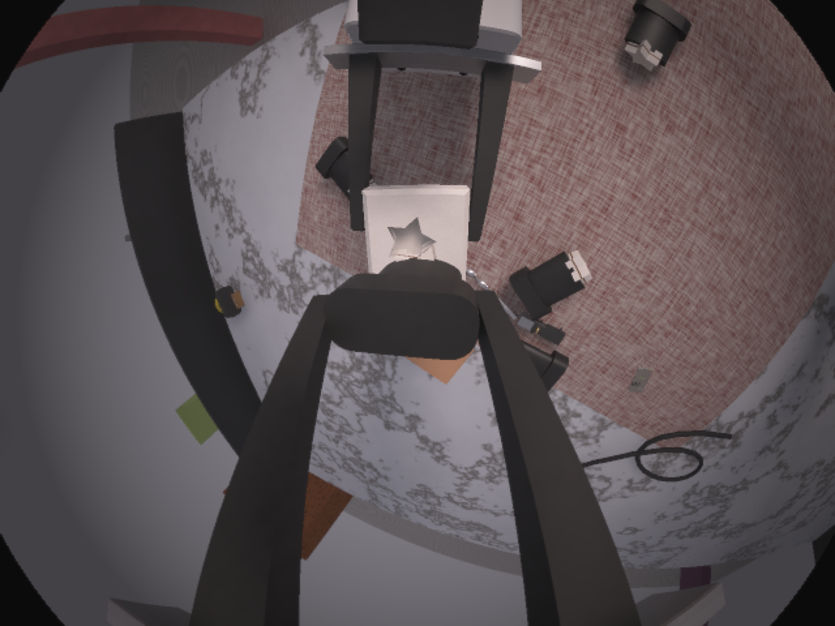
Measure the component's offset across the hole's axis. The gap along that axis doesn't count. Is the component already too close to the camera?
No
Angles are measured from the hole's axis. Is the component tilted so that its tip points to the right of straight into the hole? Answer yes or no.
yes
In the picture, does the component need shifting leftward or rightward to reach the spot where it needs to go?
It needs shifting leftward.
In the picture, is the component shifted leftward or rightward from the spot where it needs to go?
It's shifted rightward.
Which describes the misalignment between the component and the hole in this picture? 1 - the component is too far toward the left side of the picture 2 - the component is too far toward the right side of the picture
2
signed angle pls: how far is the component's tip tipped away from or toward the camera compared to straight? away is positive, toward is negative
+8°
